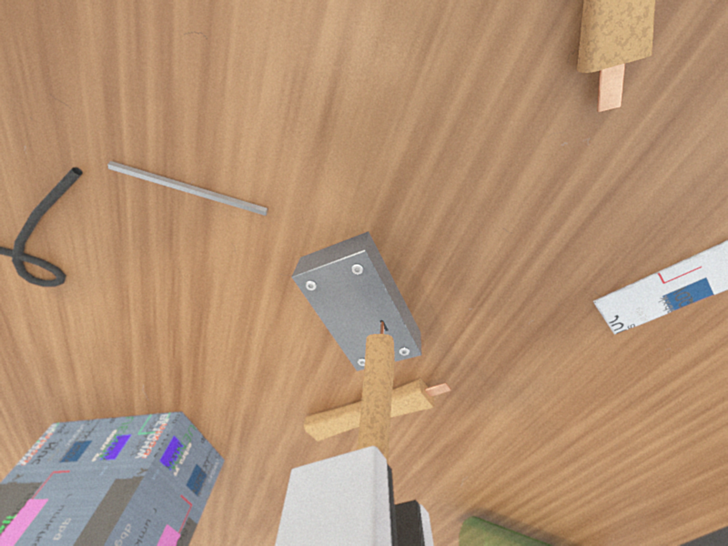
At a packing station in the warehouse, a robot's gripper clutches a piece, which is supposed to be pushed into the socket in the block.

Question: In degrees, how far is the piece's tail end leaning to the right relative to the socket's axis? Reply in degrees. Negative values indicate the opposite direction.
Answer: 0.0

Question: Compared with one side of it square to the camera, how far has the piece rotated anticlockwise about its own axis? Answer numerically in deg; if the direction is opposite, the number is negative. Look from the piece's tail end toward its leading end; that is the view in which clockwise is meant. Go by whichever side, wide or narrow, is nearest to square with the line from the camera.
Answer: 6.2

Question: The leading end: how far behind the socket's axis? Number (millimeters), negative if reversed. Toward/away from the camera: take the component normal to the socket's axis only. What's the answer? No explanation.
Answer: -8.2

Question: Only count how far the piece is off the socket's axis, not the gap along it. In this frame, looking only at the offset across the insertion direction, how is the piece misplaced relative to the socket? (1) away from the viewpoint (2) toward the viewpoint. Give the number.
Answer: 2

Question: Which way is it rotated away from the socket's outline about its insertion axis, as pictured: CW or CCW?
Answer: CW

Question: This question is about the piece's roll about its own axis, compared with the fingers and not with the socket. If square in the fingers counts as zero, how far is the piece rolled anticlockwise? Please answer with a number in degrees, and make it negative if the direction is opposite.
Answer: -20.9

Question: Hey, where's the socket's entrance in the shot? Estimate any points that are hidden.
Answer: [384, 325]

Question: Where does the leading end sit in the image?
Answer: [382, 327]

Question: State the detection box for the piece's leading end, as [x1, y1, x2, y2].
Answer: [380, 321, 384, 333]

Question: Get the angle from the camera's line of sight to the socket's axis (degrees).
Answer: 43.0°

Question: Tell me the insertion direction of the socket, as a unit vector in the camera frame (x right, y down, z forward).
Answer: [0.09, -0.56, 0.82]

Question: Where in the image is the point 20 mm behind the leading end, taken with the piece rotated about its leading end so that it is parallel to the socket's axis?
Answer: [379, 372]

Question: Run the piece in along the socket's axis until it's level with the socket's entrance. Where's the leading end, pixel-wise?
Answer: [383, 309]

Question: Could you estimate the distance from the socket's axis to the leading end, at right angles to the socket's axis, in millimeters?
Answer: 8.2 mm
